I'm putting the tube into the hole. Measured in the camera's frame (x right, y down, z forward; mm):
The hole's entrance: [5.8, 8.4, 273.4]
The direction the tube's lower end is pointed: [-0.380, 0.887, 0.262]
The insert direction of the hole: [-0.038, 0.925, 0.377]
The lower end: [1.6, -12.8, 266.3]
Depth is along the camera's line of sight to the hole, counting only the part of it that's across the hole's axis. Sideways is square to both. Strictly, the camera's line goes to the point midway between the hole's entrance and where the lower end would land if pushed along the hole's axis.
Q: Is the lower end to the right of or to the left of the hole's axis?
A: Left

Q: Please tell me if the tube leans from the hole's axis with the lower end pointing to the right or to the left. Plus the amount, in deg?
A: Left, 20°

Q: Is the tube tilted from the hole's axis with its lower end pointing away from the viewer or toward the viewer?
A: Toward

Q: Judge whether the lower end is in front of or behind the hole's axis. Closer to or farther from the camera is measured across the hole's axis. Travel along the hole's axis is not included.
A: Behind
